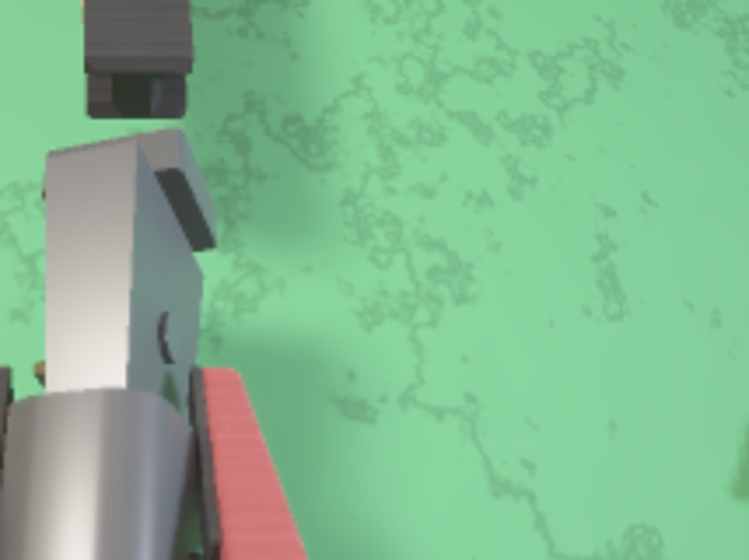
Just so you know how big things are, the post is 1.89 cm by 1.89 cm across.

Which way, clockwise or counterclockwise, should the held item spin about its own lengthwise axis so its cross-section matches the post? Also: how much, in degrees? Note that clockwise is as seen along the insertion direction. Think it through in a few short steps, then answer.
Across its leading end, its midline runs from [69, 191] to [200, 169]
Matched to the post, that would run from [64, 177] to [202, 184]
So it's rolled about 20° counterclockwise
Answer: 20° clockwise

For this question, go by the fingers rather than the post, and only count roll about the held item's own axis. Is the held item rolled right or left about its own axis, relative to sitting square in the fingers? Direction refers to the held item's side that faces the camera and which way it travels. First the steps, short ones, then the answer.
Across its leading end, its midline runs from [69, 191] to [200, 169]
Square in the fingers, that would run from [64, 177] to [202, 184]
So it's rolled about 20° left
Answer: Left

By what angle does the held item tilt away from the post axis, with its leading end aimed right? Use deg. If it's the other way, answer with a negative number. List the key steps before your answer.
Leading end at [133, 180]
50 mm back along its center line: [120, 462]
If it were straight, that would be at [139, 476]
The difference has a component of 18.2 px left
At about 6.89 px/mm, that's 18.2 / 6.89 = 2.6 mm
Its tail end leans asin(2.6 / 50) = 3° that way, so its leading end points right
Answer: 3

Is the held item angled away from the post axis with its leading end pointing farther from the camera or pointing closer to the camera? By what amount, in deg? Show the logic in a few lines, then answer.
If it were straight, the held item would be seen about 60° from end-on
It's seen about 52° from end-on
Its tail end leans 60 - 52 = 8° closer to the camera, so its leading end points farther from the camera
Answer: 8° farther

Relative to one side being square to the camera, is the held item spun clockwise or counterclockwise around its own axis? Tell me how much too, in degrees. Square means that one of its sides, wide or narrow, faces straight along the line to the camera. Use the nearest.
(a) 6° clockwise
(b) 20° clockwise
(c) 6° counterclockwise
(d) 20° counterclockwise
d

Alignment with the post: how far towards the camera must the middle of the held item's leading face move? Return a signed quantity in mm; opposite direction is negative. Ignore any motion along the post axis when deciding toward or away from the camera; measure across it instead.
-2.8

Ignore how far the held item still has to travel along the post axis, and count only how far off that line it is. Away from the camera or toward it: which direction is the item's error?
Toward the camera.

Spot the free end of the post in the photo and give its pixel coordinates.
[137, 96]

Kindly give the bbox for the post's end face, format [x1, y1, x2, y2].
[95, 72, 181, 119]

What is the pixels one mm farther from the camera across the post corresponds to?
3.2

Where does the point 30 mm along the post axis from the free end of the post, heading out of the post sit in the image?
[141, 245]

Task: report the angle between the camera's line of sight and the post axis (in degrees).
55

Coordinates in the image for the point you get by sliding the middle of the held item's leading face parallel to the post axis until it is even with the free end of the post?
[131, 87]
